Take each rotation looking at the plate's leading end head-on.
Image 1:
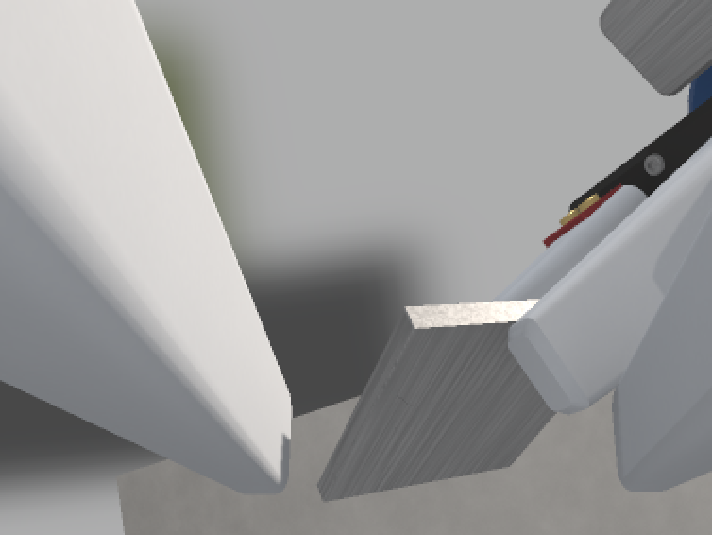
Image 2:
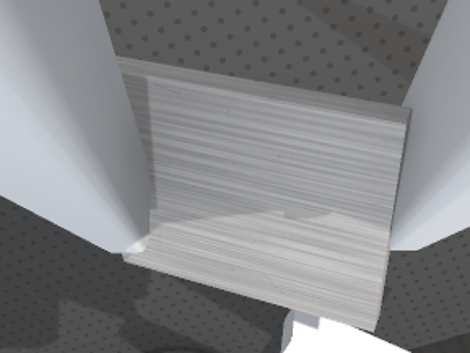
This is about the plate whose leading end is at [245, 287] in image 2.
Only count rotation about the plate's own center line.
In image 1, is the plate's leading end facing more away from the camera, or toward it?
Toward
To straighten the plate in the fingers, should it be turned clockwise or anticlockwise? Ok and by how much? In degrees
Clockwise, 22 degrees
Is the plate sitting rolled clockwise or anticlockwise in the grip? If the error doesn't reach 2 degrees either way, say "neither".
Anticlockwise
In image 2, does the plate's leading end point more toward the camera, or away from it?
Away
